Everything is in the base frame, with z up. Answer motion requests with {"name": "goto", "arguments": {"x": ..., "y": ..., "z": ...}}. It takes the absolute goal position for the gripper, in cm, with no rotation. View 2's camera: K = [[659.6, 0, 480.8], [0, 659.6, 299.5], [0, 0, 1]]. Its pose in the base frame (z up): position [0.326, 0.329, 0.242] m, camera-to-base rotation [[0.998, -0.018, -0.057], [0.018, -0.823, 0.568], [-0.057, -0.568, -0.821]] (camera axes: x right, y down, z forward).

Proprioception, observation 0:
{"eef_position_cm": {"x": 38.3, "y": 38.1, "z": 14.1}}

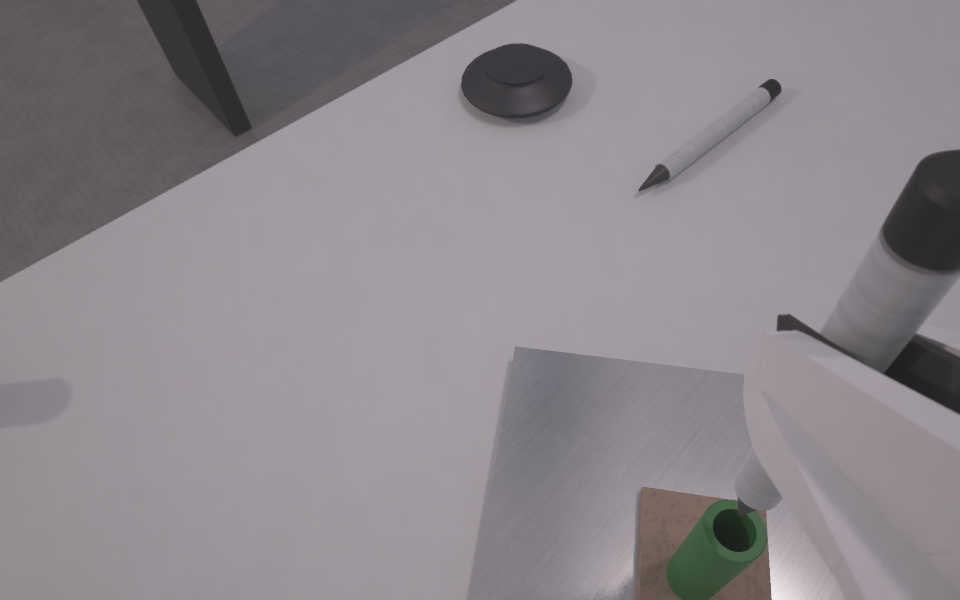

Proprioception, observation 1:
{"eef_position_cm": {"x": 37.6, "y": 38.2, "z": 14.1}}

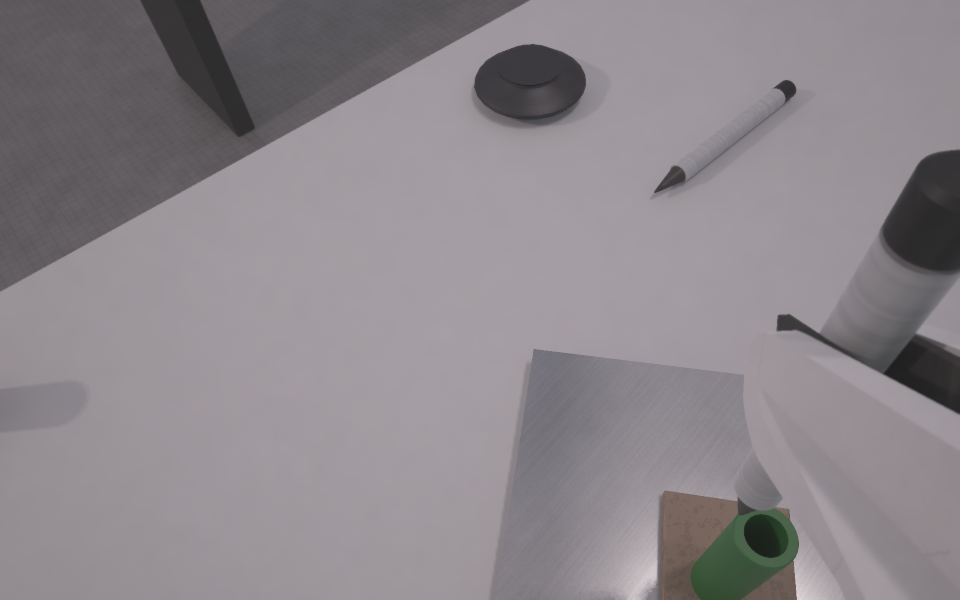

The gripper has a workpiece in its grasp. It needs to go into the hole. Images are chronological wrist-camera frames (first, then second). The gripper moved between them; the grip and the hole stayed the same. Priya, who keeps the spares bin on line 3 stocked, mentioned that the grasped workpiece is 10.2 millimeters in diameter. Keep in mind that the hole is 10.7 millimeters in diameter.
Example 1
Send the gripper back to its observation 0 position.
{"name": "goto", "arguments": {"x": 38.3, "y": 38.1, "z": 14.1}}
